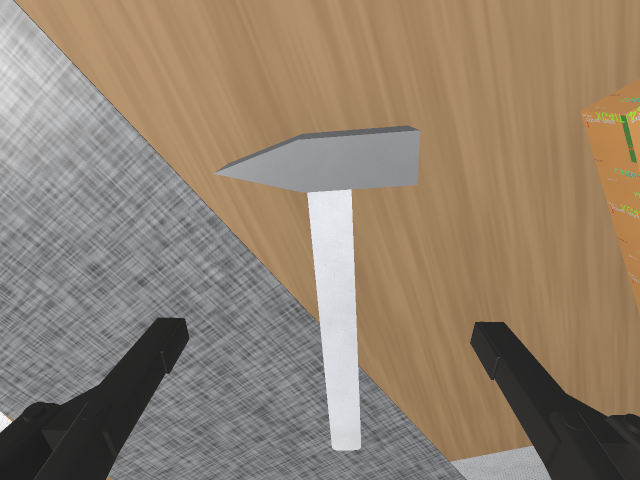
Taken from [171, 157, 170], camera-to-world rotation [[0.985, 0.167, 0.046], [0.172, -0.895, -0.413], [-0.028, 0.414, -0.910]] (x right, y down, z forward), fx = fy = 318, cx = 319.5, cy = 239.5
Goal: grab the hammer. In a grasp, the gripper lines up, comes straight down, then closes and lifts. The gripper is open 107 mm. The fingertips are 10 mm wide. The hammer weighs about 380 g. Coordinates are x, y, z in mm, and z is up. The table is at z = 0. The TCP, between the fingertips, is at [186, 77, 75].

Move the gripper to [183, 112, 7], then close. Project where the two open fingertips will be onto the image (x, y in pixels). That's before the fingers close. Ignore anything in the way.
[235, 191] and [439, 192]

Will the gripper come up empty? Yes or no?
No
